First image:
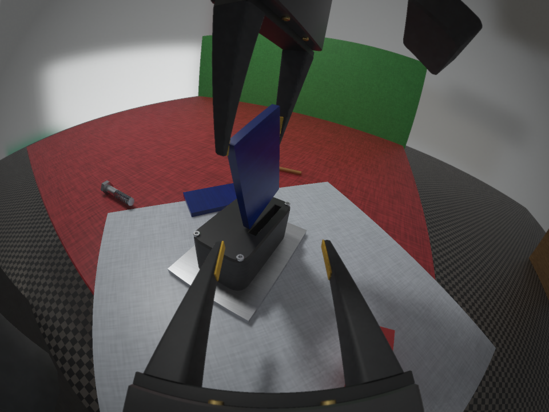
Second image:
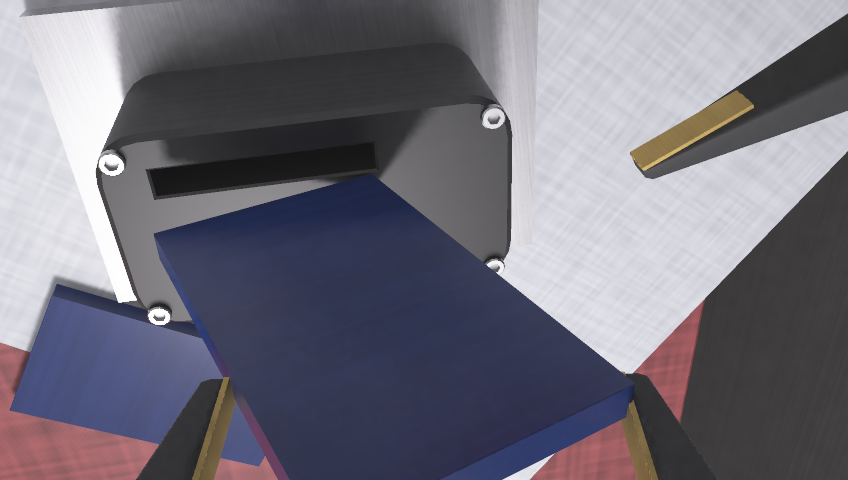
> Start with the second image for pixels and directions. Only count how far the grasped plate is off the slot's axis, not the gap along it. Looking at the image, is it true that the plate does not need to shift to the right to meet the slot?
Yes
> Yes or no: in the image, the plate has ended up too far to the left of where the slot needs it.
No
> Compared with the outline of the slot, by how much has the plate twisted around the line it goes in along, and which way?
Clockwise, 2°.
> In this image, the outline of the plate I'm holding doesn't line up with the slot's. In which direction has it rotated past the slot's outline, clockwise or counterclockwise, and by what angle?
Clockwise, 2°.
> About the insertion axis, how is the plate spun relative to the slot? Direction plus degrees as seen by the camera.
CW 2°
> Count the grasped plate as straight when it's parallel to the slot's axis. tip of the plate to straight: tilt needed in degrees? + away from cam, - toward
-6°
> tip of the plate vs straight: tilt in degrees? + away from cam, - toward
+6°
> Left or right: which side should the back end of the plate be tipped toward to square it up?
Left
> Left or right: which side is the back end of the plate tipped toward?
Right
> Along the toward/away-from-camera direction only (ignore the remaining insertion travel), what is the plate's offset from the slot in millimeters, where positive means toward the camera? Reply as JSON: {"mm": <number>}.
{"mm": -6}
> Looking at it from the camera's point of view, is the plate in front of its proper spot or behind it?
behind
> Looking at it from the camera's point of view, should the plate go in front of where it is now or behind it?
front
